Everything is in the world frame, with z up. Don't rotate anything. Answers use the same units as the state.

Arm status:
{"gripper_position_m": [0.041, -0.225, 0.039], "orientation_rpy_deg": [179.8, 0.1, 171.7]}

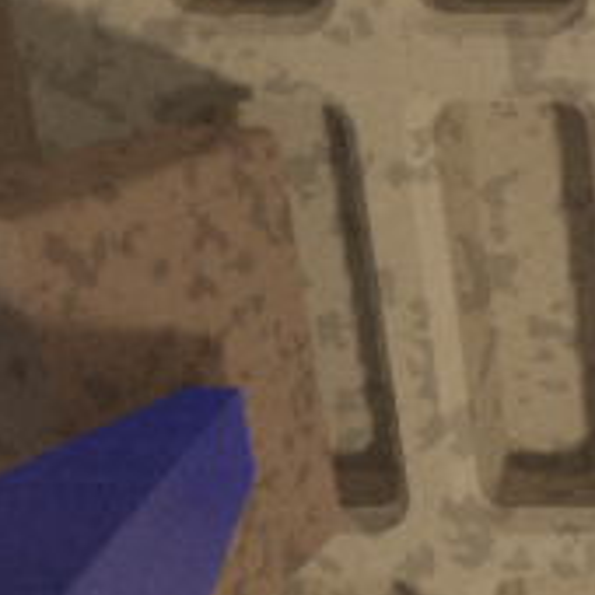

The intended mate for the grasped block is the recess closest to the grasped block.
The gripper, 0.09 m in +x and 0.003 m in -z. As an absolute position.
[0.131, -0.225, 0.036]

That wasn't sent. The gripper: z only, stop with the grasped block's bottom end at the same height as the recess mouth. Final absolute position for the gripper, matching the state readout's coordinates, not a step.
[0.041, -0.225, 0.031]
